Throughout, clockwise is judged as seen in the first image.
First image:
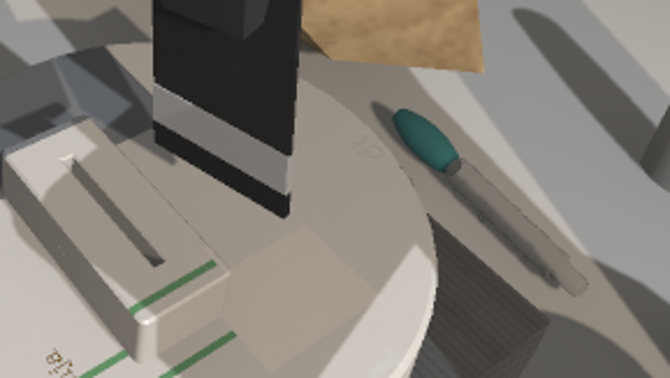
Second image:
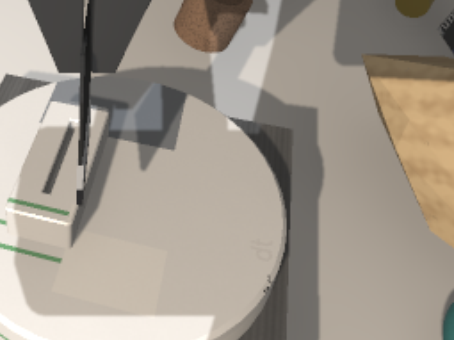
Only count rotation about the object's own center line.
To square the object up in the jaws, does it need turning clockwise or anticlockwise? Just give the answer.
anticlockwise
